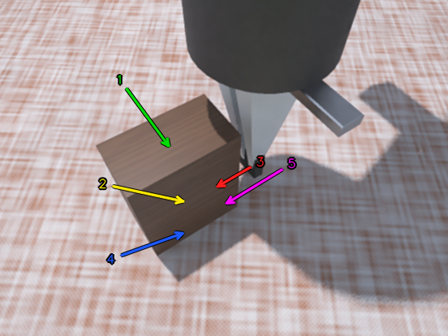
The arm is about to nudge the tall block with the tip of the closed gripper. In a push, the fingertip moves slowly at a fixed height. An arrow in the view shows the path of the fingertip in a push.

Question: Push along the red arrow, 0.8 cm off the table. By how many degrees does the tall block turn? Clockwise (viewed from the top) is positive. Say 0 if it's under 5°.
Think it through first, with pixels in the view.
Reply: The push goes from (250, 167) to (217, 186).
In the view, it goes mostly left.
The center of mass is at (178, 181). Projected to the push's height, it's at (184, 205).
The push's line passes through the center of mass.
Pushing left, through the center of mass, slides it with almost no turn.
Answer: 0
